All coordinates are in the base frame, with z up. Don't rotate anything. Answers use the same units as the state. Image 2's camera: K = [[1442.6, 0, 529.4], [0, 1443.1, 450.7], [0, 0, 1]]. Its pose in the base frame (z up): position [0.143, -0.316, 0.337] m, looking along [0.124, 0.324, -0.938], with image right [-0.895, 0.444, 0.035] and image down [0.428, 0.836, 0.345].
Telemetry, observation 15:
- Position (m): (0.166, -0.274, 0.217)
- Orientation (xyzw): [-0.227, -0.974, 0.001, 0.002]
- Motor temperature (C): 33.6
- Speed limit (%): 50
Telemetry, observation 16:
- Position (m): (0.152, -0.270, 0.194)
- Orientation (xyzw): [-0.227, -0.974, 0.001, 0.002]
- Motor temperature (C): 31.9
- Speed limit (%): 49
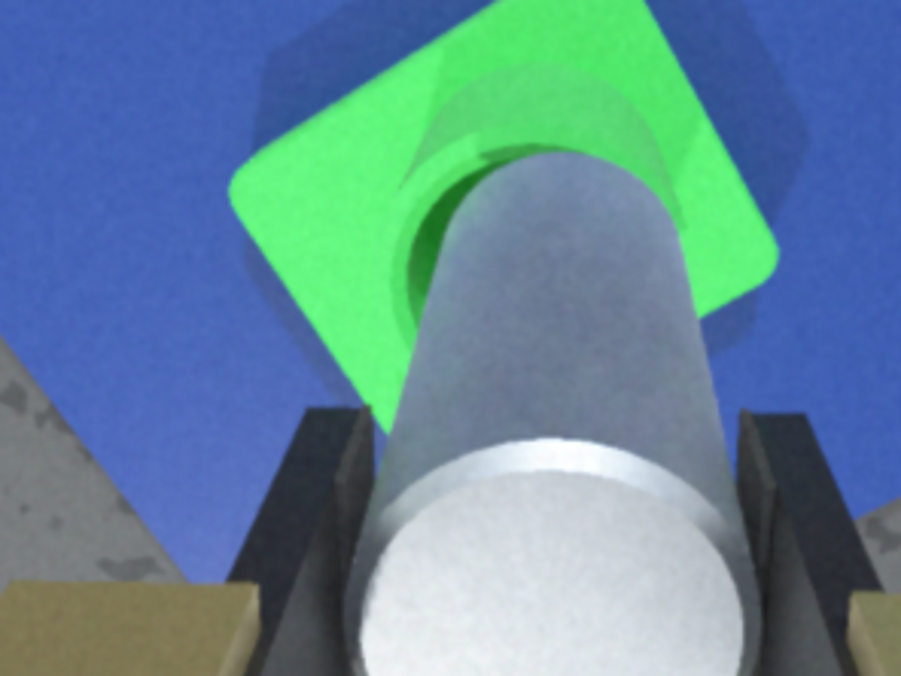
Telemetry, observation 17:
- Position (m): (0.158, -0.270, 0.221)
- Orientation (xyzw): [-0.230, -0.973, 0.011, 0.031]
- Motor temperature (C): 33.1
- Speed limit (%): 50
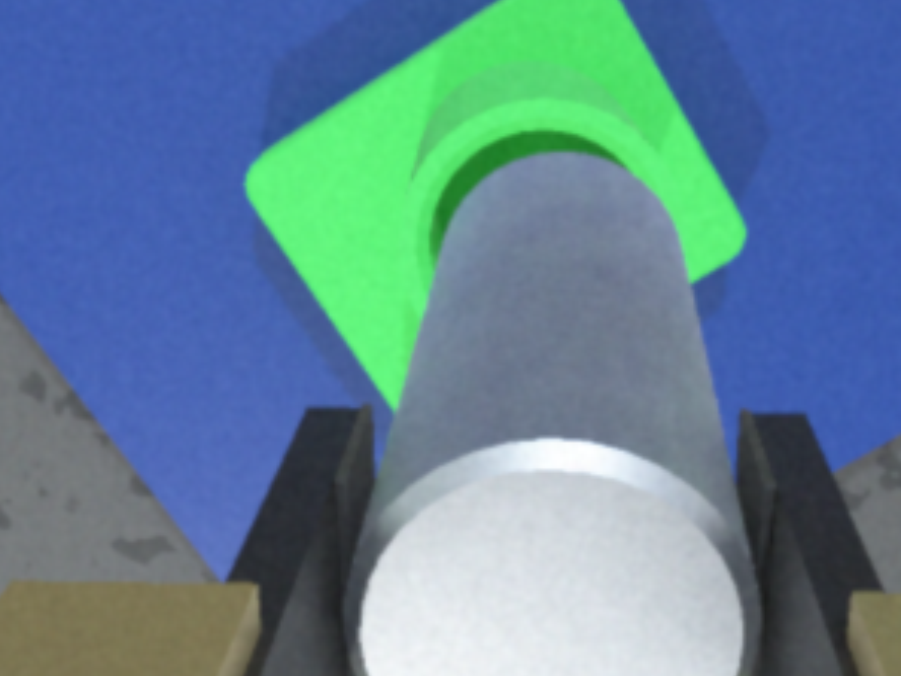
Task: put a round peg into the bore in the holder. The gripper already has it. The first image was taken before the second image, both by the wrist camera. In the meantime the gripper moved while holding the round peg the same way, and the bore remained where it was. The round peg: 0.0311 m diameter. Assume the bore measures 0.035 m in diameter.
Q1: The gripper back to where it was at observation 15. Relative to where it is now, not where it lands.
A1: (0.008, -0.004, -0.004)
